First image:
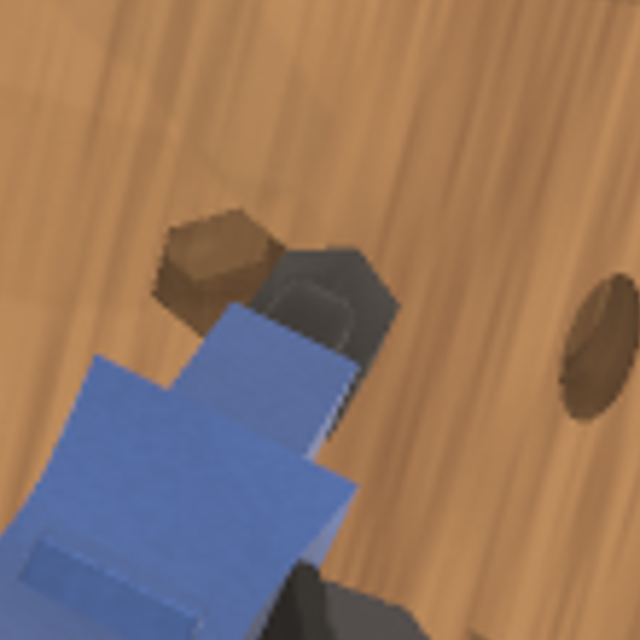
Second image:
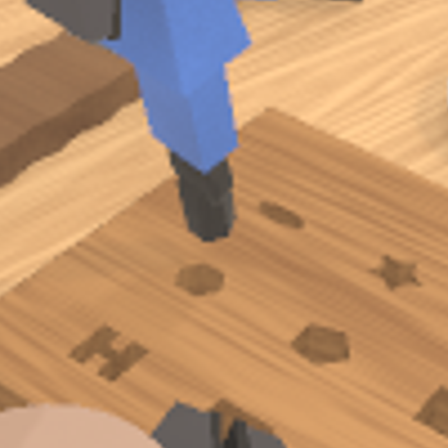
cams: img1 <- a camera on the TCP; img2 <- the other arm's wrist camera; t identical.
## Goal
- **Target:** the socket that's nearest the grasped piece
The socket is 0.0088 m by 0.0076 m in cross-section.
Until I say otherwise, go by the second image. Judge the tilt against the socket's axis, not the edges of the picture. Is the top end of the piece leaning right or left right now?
Left
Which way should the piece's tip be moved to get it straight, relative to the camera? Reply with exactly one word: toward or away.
toward
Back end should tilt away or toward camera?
away
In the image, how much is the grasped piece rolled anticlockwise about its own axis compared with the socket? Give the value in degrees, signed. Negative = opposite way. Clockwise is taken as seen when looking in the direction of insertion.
-9.5
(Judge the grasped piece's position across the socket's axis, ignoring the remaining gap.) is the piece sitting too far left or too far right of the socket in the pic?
too far right
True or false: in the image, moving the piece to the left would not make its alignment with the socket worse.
True
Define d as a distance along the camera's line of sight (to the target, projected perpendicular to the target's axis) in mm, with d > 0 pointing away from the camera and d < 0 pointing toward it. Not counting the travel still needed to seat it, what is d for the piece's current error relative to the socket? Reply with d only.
5.7
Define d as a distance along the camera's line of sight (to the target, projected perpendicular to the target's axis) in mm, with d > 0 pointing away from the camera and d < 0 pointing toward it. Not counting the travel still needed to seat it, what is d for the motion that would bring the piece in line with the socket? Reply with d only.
-5.7
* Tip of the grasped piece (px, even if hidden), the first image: (330, 306)
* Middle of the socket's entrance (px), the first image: (222, 274)
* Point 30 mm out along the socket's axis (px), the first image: (263, 500)
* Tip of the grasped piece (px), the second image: (212, 224)
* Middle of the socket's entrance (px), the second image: (200, 279)
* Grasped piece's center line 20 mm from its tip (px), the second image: (195, 143)
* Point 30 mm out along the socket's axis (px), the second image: (212, 127)
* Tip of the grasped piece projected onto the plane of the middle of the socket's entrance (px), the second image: (209, 258)
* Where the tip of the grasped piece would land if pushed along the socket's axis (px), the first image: (318, 258)
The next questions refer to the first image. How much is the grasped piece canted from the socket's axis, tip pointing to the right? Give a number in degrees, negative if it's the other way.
15.8
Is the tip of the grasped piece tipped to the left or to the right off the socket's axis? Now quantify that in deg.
15.8° right
